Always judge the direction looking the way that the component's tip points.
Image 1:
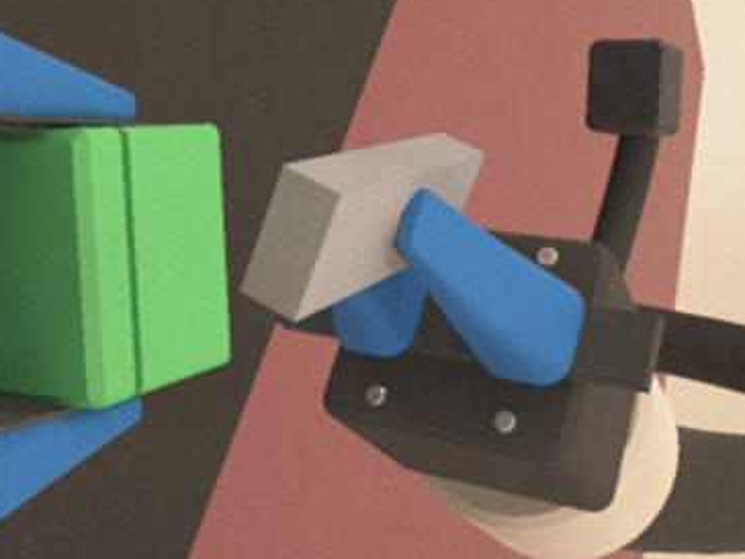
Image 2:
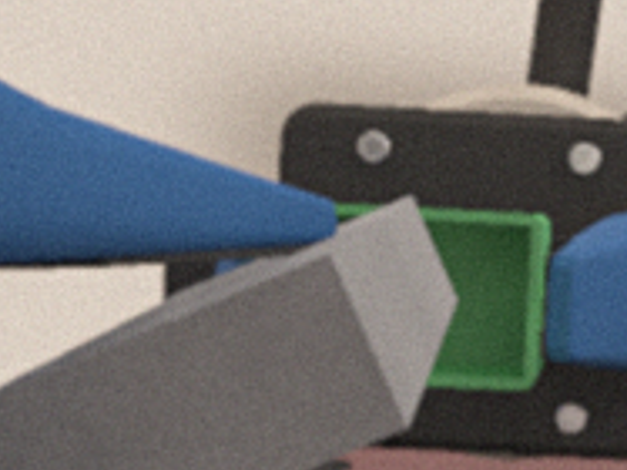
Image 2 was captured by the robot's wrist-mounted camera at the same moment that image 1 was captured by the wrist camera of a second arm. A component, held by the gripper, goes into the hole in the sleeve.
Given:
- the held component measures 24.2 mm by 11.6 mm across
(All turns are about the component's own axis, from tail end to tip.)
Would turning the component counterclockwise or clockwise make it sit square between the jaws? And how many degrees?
21° clockwise

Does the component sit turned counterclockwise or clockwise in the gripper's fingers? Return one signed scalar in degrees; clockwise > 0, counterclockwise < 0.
-21
